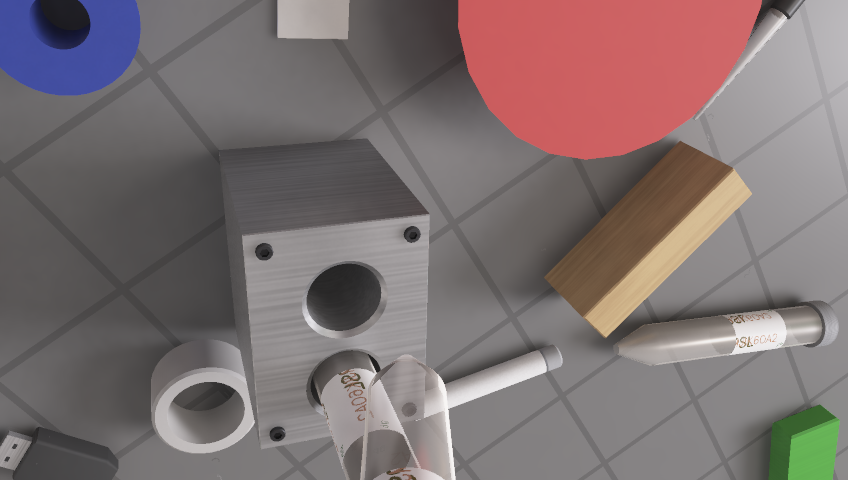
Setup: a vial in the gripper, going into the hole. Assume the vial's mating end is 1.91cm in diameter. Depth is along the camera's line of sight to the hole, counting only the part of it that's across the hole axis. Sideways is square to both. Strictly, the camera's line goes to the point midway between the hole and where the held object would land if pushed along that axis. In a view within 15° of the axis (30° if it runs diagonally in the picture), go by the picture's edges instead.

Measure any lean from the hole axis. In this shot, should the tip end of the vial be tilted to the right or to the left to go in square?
It should be tilted to the left.
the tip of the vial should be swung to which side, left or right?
left
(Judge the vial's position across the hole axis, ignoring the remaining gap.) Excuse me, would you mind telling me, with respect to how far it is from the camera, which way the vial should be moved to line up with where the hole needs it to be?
Nearer the camera
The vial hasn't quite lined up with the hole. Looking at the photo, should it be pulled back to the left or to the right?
It should be pulled back to the left.
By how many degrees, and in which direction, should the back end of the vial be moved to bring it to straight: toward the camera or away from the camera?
12°, away from the camera
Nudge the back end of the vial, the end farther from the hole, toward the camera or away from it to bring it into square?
Away from it
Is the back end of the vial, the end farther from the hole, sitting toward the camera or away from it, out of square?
Toward the camera
